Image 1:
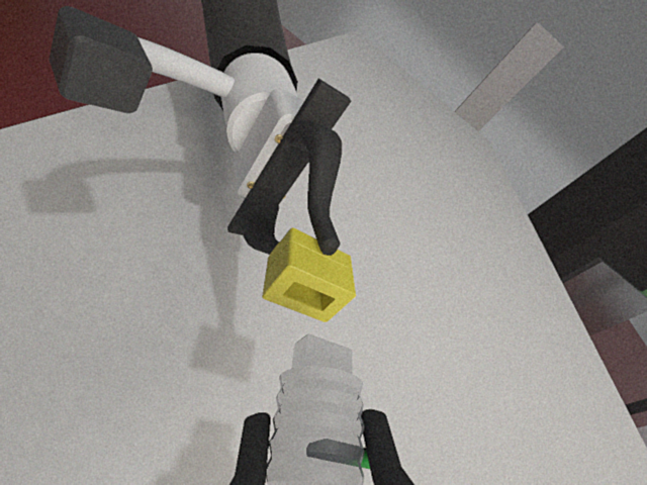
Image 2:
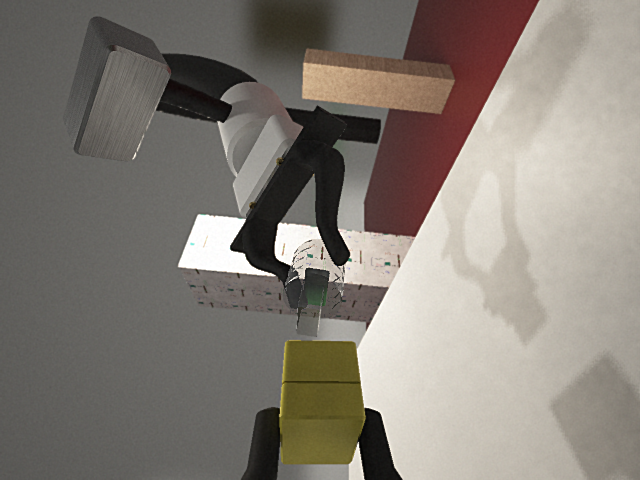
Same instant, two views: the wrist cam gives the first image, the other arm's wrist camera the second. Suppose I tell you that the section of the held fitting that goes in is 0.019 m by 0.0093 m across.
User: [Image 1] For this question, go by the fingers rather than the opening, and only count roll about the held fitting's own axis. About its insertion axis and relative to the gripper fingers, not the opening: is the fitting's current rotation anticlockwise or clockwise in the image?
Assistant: clockwise

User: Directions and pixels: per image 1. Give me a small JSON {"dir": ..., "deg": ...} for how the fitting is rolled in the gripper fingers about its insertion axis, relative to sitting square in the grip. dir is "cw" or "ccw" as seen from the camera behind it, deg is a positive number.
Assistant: {"dir": "cw", "deg": 28.6}

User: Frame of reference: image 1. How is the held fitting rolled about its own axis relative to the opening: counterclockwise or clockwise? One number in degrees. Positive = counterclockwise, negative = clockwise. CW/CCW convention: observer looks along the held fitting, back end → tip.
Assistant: 1.3

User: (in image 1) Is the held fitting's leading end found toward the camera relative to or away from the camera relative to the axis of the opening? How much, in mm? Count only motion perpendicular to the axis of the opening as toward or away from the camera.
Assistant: Toward, 1 mm

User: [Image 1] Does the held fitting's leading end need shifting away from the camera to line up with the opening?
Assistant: Yes

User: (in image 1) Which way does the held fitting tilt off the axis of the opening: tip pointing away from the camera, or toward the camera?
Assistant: Toward

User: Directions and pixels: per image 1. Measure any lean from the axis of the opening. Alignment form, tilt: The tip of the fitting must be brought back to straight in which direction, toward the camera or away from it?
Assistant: The tip must be brought back 6.5° away from the camera.
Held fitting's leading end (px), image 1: (323, 345)
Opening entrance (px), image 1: (309, 297)
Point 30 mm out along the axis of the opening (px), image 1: (308, 366)
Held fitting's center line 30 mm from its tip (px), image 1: (316, 443)
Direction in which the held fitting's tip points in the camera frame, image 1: [0.07, -0.73, 0.68]
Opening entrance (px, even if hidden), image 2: (318, 368)
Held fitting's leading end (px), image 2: (307, 322)
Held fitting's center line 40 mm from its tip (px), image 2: (319, 259)
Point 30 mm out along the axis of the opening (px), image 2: (316, 303)
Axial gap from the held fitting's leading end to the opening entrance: 23 mm
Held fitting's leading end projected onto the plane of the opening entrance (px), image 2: (307, 374)
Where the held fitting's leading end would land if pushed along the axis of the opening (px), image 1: (322, 295)

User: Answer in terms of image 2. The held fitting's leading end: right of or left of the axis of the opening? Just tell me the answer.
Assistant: Left

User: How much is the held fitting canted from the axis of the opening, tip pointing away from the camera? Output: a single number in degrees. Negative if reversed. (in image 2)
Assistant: 0.5
